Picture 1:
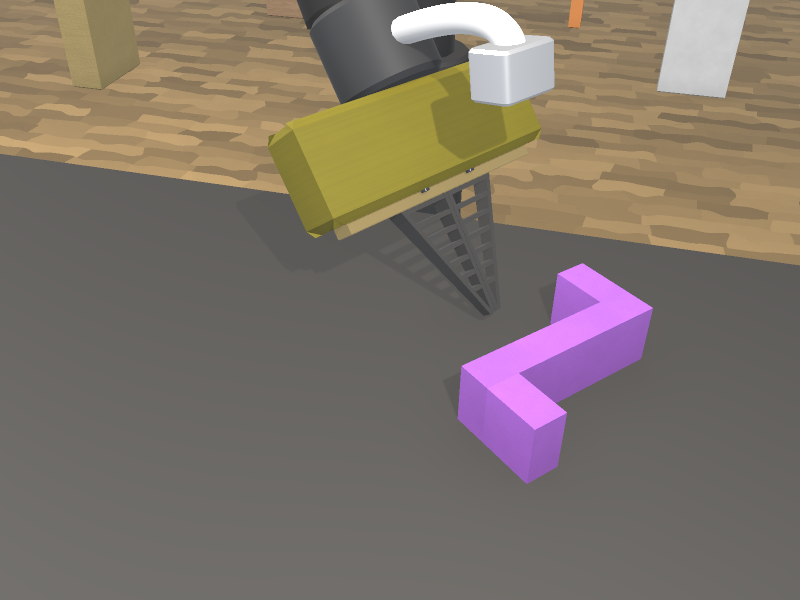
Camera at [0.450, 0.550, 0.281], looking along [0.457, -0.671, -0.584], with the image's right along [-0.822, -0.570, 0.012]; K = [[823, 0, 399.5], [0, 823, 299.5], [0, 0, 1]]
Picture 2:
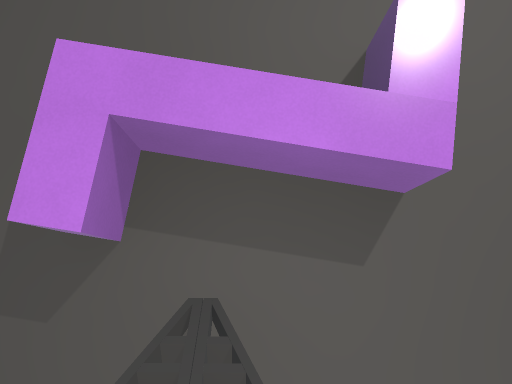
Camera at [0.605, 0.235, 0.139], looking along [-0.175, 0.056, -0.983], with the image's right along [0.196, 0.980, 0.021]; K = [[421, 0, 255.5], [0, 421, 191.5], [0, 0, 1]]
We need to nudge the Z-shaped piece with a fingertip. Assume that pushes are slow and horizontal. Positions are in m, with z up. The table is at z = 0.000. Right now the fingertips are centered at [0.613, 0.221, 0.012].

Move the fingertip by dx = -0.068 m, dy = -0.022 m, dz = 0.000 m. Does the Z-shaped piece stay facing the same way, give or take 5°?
No.
